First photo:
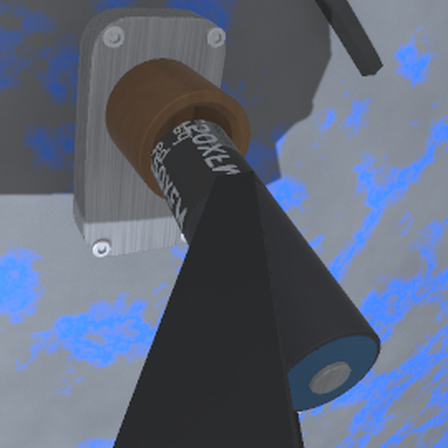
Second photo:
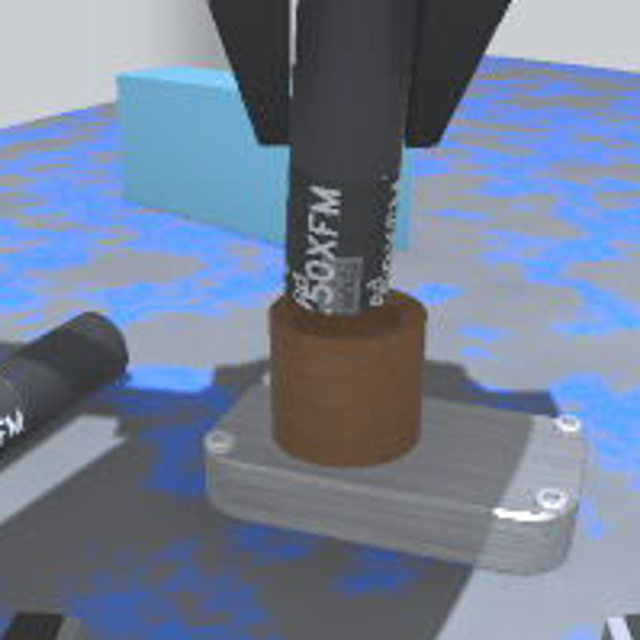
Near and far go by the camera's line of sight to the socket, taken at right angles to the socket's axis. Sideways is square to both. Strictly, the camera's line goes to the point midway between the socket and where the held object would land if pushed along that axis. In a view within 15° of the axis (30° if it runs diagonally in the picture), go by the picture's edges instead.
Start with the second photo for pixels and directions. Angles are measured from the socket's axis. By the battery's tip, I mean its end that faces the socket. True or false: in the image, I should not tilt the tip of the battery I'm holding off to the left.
True
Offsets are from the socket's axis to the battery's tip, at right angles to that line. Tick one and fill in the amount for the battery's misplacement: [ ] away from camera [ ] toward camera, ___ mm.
Toward camera, 4 mm
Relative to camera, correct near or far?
Far
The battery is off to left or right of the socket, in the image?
Left
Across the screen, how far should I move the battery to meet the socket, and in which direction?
3 mm to the right
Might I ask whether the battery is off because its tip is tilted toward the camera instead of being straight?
No
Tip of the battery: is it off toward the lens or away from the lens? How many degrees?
Away from the lens, 7.9°
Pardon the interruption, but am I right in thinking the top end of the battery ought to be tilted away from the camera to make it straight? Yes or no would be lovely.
Yes
